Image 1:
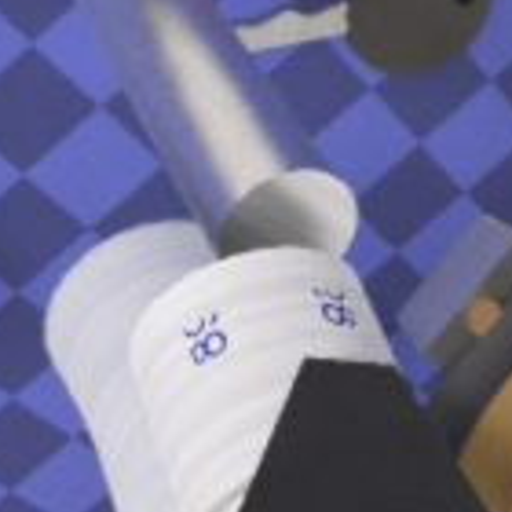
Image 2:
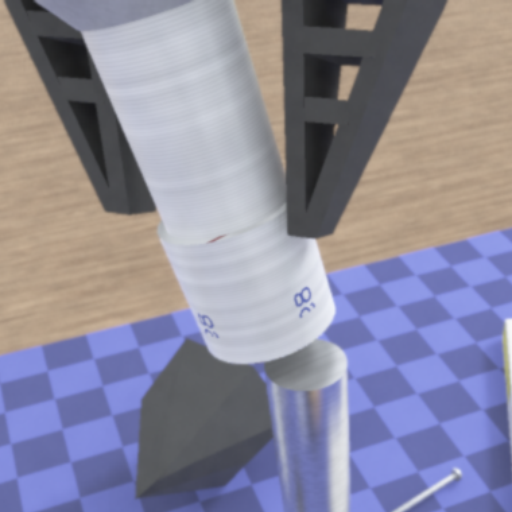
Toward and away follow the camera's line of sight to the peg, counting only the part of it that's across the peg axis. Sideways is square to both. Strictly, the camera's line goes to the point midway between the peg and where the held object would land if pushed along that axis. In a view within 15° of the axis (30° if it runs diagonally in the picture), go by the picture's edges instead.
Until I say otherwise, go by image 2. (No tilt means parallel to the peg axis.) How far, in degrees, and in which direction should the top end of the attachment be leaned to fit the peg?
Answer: 12° to the right
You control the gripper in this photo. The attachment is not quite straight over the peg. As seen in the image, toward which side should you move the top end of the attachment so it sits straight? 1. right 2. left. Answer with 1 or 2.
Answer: 1
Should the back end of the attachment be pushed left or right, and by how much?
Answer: Right, 12°
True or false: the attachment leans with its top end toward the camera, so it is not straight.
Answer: False
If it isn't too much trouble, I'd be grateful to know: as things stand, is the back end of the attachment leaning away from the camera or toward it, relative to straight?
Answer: Away
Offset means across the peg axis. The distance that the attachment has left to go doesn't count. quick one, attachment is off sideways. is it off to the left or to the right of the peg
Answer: to the left
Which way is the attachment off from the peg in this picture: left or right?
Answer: left
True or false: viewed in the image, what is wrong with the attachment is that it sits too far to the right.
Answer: False
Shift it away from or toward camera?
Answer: Toward
